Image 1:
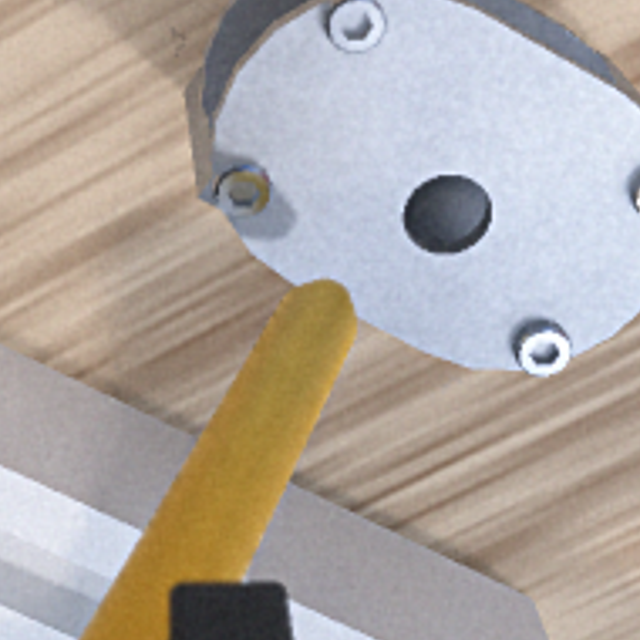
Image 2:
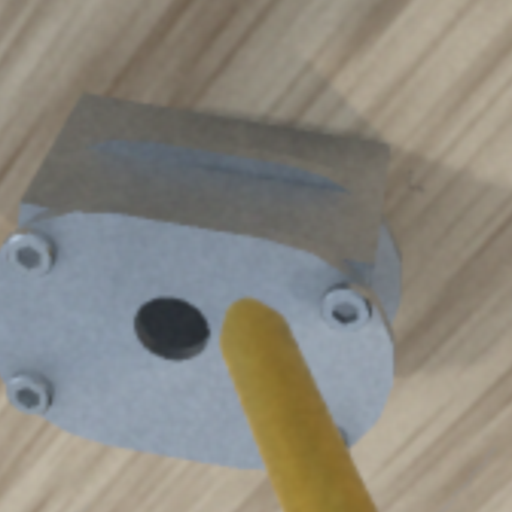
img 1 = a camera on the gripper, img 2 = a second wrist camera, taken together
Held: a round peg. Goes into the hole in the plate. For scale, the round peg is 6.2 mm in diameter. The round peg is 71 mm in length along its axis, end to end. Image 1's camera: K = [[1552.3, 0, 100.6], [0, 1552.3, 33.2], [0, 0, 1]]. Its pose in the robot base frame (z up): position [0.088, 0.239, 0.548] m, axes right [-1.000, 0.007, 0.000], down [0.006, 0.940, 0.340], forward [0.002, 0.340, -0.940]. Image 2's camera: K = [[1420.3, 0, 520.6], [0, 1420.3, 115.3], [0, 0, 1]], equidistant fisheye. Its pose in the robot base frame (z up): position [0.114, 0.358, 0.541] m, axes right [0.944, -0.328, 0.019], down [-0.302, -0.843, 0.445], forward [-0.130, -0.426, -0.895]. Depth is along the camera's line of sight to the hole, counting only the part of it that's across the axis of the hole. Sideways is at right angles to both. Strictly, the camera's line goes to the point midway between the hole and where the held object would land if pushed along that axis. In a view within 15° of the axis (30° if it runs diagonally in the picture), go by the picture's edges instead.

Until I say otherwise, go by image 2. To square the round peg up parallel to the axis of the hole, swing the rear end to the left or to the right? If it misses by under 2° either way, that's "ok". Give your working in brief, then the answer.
Leading end at [245, 316]
20 mm back along its center line: [302, 448]
If it were straight, that would be at [208, 466]
The difference has a component of 84.6 px to the right
At about 13.36 px/mm, that's 84.6 / 13.36 = 6.3 mm
Its rear end leans asin(6.3 / 20) = 18° that way, so its leading end points to the left
Answer: left

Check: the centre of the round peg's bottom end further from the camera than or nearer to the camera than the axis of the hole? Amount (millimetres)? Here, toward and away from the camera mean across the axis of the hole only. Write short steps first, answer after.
Image 2: leading end at [245, 316], hole at [171, 329]
Image 1: leading end at [327, 300], hole at [447, 215]
Let g be the gap along the axis, d the offset away from image 2's camera, and s the offset to the right in image 2
s ≈ 6.1 mm
In image 2 it looks -3.1 mm out along the axis: 0.6 g + 0.8 d - 0.03 s = -3.1
In image 1 it looks 2.4 mm out along the axis: 0.49 g - 0.37 d - 0.79 s = 2.4
Solving: g = 7.6 mm, d = -9.4 mm
Answer: 9.4 mm nearer

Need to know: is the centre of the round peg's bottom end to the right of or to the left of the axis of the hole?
right

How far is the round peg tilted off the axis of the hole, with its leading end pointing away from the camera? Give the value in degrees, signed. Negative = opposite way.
10
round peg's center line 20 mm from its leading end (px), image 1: [263, 421]
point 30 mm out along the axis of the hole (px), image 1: [545, 425]
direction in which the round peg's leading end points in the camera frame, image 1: [0.35, -0.25, 0.90]
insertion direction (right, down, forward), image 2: [-0.02, -0.44, 0.90]
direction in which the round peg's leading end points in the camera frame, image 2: [-0.37, -0.38, 0.85]
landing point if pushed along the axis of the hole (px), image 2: [258, 268]
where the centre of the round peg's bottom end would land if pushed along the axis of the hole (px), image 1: [315, 254]
